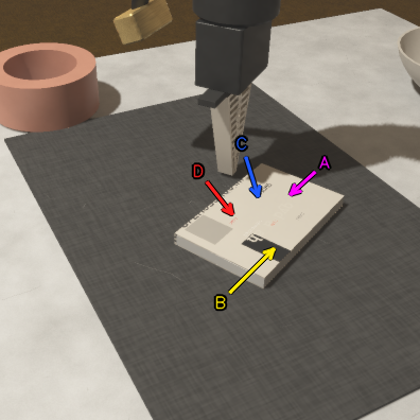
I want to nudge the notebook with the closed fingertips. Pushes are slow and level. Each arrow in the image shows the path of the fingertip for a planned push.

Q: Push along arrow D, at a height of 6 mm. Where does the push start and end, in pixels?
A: From (207, 182) to (231, 213)

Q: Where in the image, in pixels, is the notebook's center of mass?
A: (262, 219)

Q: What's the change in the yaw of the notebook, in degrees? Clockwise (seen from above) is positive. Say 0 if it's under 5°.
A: -15
